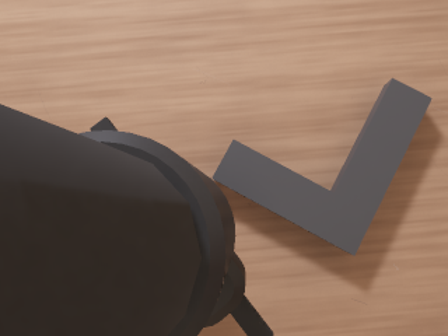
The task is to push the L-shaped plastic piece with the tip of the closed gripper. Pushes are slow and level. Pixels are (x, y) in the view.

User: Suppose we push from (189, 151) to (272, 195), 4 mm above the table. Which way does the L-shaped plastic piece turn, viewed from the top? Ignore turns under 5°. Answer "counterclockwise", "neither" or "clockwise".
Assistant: counterclockwise
